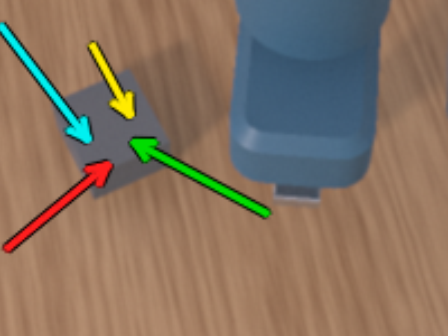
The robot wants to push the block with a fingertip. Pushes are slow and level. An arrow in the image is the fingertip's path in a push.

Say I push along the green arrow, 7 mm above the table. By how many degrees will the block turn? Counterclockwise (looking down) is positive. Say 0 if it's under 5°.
12
